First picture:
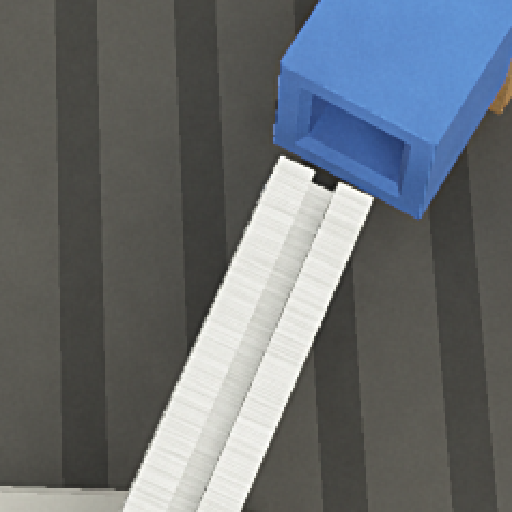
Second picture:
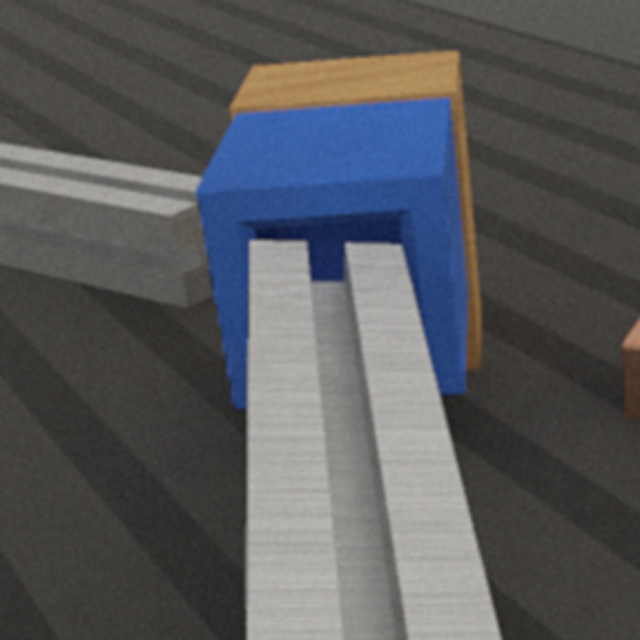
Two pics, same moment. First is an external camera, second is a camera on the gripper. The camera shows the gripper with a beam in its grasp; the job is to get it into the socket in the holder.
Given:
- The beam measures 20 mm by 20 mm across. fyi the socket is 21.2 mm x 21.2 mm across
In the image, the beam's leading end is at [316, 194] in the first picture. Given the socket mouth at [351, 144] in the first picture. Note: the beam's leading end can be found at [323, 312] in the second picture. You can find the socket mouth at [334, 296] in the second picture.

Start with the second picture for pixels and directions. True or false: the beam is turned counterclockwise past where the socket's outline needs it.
False
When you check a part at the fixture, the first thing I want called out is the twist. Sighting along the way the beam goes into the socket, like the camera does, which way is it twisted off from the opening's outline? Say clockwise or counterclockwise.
clockwise
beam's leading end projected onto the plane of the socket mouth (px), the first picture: [354, 135]
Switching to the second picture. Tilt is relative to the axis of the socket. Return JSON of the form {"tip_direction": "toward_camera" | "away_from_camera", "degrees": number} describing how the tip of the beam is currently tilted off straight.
{"tip_direction": "away_from_camera", "degrees": 2}
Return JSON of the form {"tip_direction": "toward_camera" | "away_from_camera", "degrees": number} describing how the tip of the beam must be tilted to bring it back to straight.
{"tip_direction": "toward_camera", "degrees": 2}
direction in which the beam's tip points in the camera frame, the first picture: [0.38, -0.87, 0.32]
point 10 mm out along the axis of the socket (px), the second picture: [327, 324]
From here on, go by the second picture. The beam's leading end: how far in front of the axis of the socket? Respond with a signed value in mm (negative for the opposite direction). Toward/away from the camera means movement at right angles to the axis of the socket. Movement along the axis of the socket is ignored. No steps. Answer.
+4.3
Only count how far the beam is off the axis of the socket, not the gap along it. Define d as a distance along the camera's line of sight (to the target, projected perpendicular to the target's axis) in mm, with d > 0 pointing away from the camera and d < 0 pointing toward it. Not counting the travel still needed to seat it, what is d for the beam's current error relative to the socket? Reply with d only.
-4.3
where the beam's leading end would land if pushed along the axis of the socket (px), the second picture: [334, 268]
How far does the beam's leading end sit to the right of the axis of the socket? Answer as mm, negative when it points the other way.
-1.0
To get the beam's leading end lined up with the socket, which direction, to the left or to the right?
right
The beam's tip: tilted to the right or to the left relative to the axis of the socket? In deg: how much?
left, 8 deg
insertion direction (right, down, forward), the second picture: [0.00, -0.46, 0.89]
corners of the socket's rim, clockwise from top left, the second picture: [252, 233], [399, 223], [413, 356], [273, 365]
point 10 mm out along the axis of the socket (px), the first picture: [326, 182]
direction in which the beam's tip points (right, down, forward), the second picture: [-0.14, -0.45, 0.88]
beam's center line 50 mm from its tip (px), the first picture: [221, 413]
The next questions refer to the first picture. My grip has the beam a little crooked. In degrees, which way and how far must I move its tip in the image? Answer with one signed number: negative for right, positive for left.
-8°
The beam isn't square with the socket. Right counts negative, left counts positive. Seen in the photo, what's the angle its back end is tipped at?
-8°
